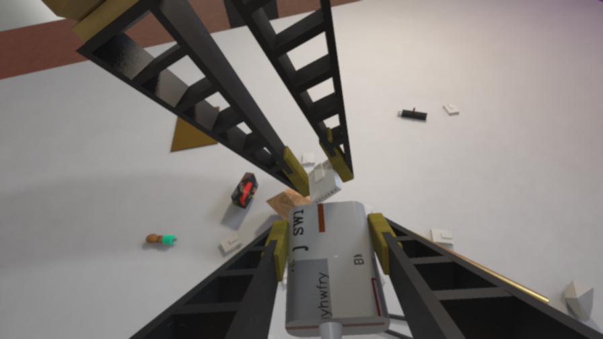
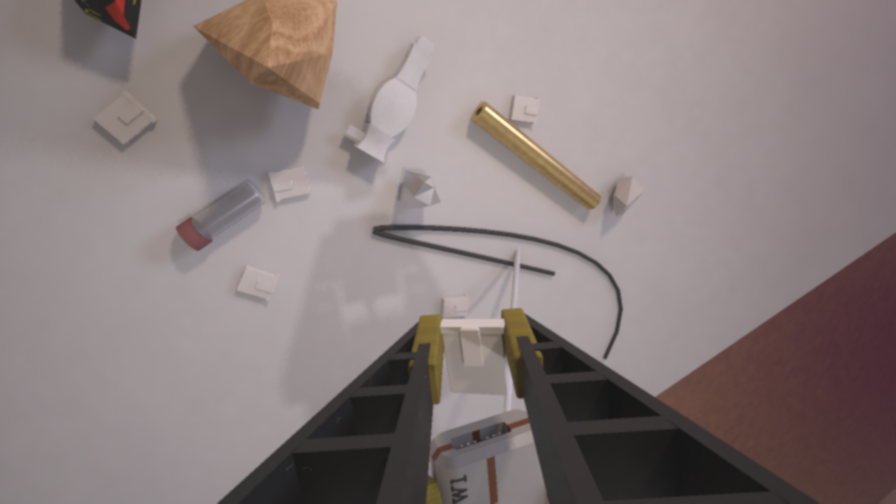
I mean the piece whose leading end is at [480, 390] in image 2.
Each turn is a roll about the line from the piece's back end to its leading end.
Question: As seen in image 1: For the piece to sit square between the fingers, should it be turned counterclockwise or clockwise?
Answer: clockwise
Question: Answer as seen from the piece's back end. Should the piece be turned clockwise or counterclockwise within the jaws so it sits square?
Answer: counterclockwise
